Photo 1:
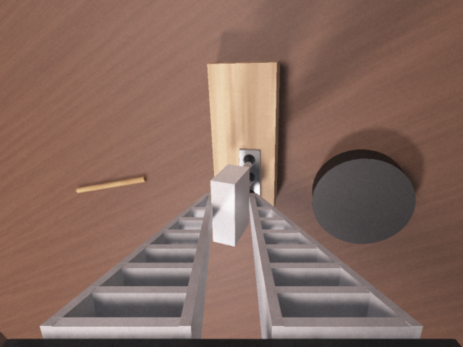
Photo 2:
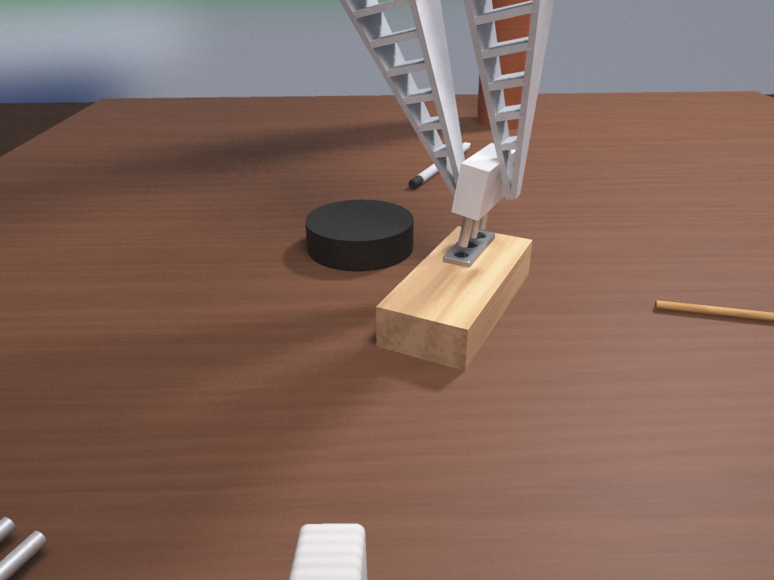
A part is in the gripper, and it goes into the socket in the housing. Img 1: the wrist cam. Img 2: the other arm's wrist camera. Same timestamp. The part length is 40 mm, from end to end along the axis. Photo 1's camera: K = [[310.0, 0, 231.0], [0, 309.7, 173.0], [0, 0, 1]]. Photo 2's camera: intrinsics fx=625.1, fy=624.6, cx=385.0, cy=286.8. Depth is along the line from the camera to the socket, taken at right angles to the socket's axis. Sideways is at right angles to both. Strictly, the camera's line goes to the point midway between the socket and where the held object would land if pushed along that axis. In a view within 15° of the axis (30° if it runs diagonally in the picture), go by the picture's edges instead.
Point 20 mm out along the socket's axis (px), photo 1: (243, 191)
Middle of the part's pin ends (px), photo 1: (248, 182)
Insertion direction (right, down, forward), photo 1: [0.23, -0.39, 0.89]
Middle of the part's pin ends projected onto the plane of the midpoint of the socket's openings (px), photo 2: (471, 242)
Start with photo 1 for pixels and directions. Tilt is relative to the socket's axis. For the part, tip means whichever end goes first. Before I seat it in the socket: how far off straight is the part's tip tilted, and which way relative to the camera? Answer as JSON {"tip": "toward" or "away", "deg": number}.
{"tip": "toward", "deg": 4}
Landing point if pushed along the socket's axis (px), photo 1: (249, 180)
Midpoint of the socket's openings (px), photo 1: (249, 177)
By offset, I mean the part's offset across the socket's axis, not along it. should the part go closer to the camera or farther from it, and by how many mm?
closer to the camera, 2 mm
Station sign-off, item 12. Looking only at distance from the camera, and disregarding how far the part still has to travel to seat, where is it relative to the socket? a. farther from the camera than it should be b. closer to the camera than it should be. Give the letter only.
a
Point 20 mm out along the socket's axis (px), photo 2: (472, 205)
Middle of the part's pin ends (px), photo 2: (472, 236)
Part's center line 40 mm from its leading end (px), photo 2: (489, 157)
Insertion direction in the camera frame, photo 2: [0.01, 0.88, 0.48]
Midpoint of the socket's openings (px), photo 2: (470, 244)
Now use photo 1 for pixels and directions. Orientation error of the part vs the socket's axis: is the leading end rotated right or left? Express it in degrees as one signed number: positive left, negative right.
-7
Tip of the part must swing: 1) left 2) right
1
